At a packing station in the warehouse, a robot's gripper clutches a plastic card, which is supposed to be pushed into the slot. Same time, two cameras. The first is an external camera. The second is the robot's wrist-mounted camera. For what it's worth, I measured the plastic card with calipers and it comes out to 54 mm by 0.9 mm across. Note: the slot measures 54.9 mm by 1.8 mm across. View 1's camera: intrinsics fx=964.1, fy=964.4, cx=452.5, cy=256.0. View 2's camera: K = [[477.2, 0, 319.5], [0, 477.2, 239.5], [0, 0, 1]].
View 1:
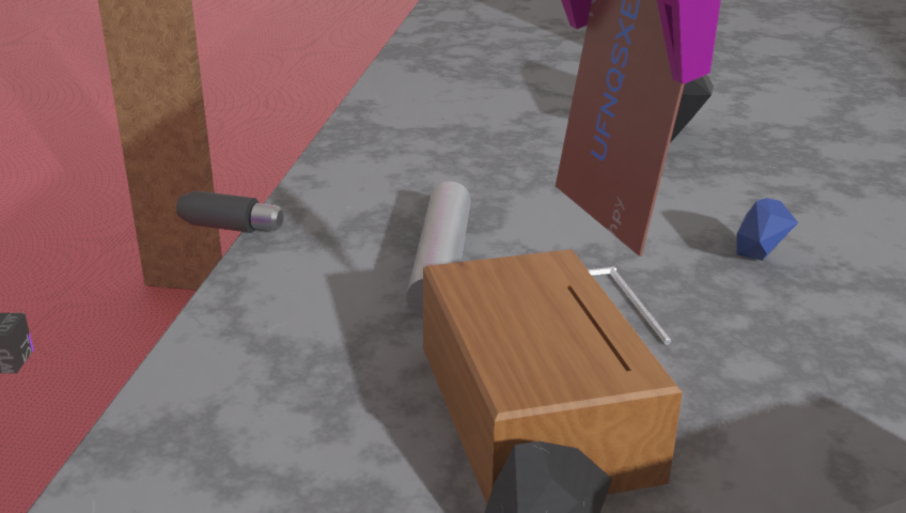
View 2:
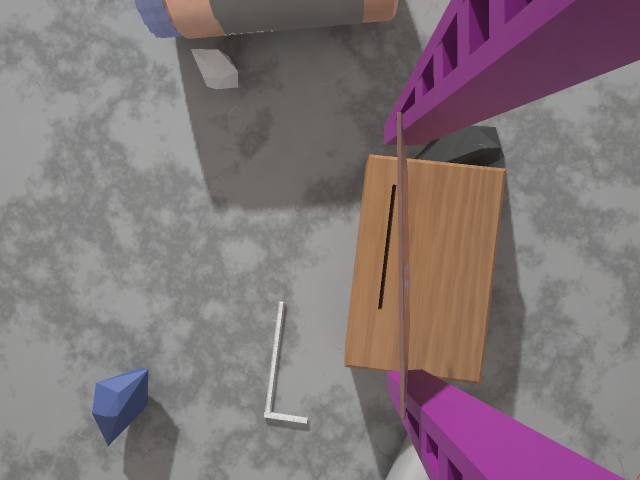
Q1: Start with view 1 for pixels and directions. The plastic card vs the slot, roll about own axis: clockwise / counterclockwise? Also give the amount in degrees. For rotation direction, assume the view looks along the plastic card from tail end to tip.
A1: Counterclockwise, 7 degrees

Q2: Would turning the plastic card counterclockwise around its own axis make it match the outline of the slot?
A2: No

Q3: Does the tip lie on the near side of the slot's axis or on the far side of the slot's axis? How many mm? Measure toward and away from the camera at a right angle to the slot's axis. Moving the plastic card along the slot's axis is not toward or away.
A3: Near side, 1 mm

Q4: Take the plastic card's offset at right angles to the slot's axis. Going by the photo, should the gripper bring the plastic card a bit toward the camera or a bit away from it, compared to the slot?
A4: A bit away from the camera, 1 mm.

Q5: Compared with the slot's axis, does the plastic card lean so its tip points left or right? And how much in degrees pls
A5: Left, 7 degrees

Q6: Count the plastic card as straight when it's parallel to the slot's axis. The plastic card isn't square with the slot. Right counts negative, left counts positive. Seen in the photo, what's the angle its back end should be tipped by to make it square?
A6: 7°

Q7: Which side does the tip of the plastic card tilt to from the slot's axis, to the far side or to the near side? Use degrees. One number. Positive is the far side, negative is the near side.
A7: -5

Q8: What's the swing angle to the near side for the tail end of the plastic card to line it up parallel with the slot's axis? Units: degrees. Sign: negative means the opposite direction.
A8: 5
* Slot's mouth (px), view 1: (596, 324)
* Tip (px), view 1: (595, 219)
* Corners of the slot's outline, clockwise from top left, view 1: (566, 286), (570, 285), (630, 369), (625, 370)
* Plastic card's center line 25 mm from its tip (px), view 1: (611, 144)
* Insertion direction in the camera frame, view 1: [-0.01, 0.88, 0.48]
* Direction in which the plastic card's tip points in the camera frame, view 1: [-0.14, 0.90, 0.42]
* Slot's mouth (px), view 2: (387, 247)
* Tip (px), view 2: (407, 250)
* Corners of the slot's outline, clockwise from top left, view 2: (392, 185), (396, 186), (382, 308), (378, 307)
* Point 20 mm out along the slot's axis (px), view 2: (391, 247)
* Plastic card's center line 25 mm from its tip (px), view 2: (406, 253)
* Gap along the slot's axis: 40 mm
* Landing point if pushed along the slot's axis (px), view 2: (395, 248)
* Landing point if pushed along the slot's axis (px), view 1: (585, 326)
